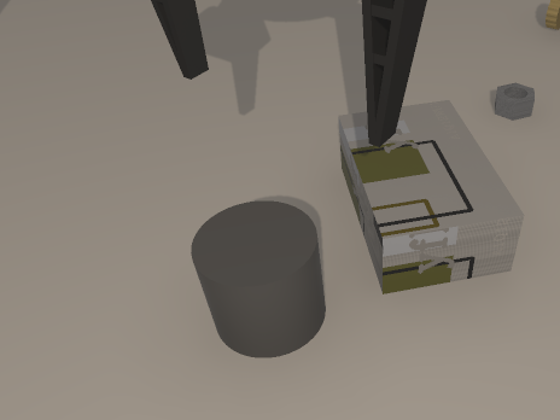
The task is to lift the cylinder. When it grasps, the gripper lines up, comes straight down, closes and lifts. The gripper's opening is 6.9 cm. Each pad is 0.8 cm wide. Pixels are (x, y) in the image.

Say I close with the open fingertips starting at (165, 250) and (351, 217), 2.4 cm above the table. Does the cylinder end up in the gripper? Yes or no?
No
